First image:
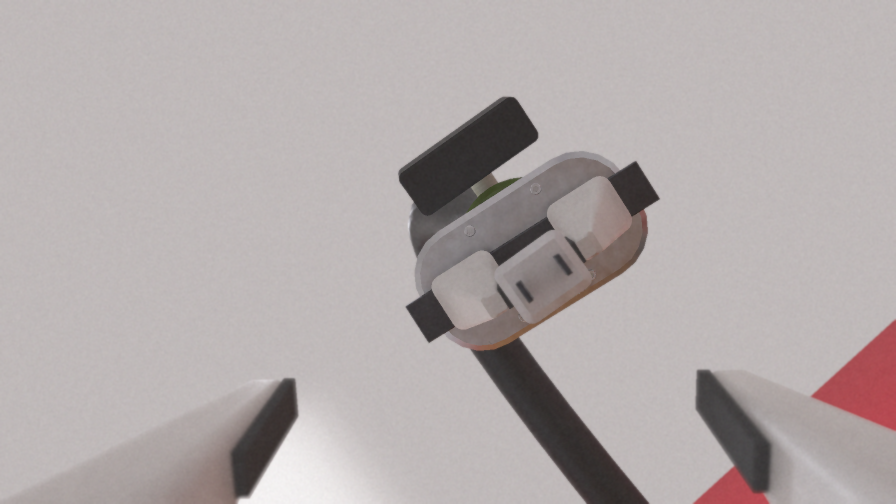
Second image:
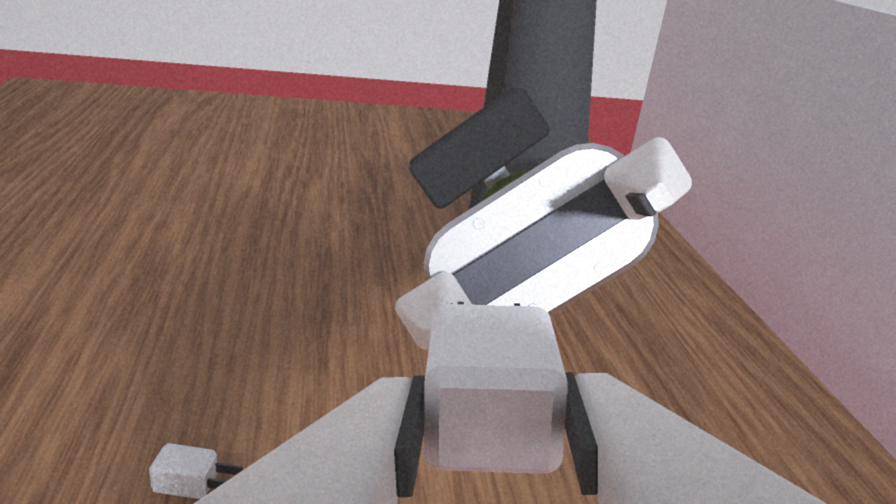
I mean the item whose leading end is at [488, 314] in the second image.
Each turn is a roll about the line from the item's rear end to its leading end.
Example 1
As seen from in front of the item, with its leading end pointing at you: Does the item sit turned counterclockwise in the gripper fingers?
Yes
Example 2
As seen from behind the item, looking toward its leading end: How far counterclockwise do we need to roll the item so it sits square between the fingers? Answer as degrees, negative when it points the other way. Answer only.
3
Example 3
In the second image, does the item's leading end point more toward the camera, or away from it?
Away
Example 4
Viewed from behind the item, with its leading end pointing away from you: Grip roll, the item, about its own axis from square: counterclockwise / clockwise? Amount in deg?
Clockwise, 3°
